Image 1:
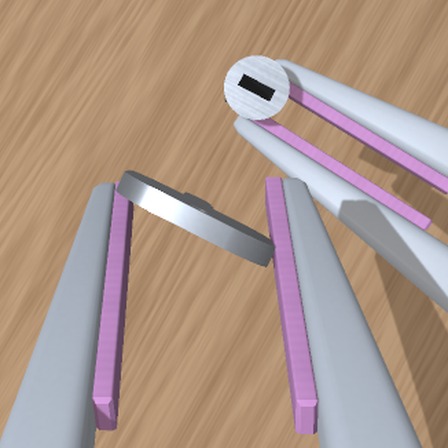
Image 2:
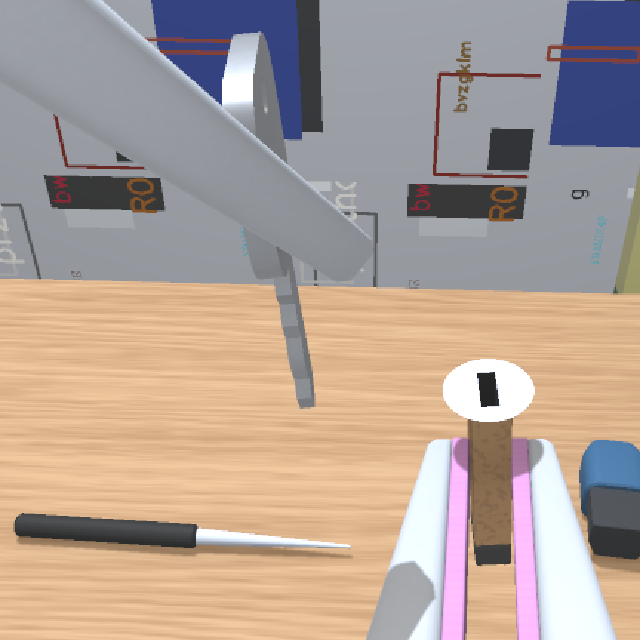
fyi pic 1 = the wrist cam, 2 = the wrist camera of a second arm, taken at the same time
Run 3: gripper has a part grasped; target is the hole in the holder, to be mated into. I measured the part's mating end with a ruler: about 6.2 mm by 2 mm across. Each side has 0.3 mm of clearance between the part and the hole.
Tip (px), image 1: (198, 203)
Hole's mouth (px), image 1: (256, 87)
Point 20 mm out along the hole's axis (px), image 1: (263, 76)
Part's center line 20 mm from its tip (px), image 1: (197, 209)
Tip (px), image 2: (307, 403)
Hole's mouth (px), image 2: (488, 389)
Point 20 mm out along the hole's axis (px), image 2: (486, 268)
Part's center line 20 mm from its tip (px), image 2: (285, 284)
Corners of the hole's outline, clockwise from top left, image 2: (476, 373), (494, 372), (500, 406), (481, 407)
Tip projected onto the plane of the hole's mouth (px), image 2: (307, 404)
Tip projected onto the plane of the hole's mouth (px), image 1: (198, 203)

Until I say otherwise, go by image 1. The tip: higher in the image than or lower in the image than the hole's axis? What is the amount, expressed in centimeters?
2.16 cm lower

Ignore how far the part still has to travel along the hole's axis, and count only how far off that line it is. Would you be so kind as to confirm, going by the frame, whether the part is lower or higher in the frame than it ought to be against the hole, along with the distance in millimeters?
Lower, 21.6 mm

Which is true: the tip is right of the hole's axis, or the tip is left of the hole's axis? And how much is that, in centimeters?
1.12 cm left

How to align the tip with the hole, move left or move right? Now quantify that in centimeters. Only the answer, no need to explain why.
1.12 cm right

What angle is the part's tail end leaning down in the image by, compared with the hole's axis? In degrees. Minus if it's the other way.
0

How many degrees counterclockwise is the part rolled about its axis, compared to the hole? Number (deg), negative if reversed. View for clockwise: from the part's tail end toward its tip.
+3

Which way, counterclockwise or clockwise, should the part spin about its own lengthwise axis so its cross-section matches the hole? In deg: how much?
3° clockwise

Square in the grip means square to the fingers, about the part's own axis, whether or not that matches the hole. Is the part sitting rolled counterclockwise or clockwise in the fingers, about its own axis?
Clockwise
